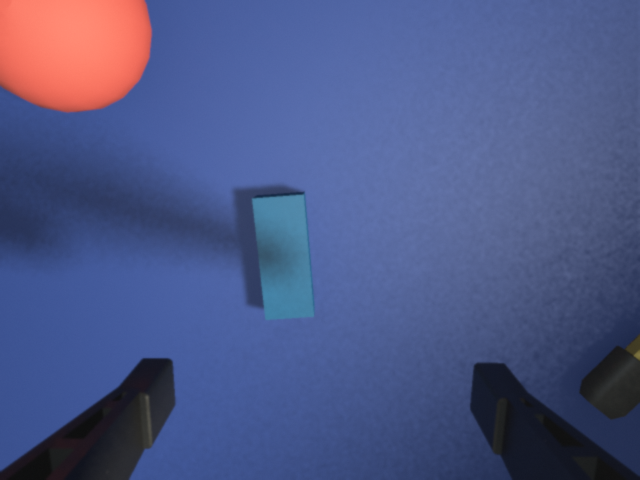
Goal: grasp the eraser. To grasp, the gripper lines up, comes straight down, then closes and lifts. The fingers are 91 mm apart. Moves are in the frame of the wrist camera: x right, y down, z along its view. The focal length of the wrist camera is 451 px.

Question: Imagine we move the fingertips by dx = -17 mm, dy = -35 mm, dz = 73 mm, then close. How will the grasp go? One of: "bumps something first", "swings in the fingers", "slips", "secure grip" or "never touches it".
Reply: never touches it

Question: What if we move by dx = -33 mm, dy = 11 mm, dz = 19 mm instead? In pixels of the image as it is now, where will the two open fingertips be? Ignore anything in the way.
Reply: (99, 396) and (359, 400)

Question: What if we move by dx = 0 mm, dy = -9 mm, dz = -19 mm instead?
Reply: (151, 371) and (495, 376)

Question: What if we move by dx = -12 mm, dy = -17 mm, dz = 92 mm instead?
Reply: (208, 292) and (386, 294)

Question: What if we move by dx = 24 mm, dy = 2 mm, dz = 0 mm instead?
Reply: (253, 389) and (549, 393)

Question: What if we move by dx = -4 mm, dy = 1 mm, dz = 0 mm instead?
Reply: (162, 386) and (458, 391)

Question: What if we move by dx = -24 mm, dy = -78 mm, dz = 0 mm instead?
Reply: (96, 128) and (391, 131)
